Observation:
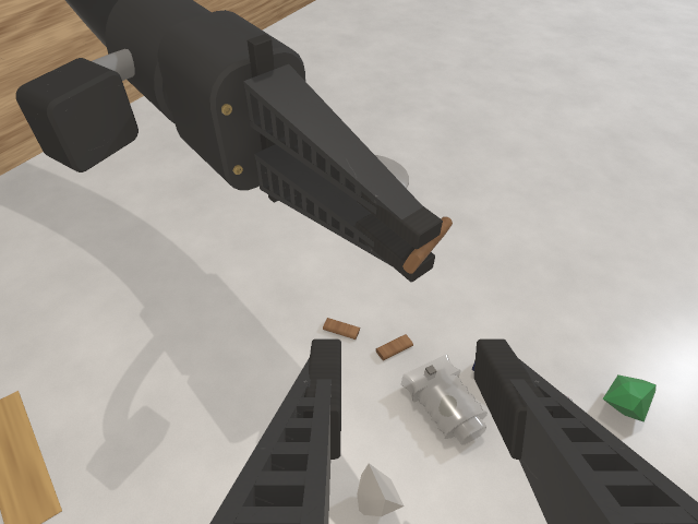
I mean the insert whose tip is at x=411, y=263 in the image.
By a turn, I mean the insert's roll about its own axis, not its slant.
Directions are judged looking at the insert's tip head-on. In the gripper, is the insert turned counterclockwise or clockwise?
clockwise
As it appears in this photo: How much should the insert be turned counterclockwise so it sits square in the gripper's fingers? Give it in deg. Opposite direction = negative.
16
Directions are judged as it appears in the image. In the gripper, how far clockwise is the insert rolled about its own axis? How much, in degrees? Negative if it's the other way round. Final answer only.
16
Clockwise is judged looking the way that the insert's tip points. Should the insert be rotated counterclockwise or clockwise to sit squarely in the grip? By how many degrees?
clockwise, 16°
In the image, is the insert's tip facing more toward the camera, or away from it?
toward
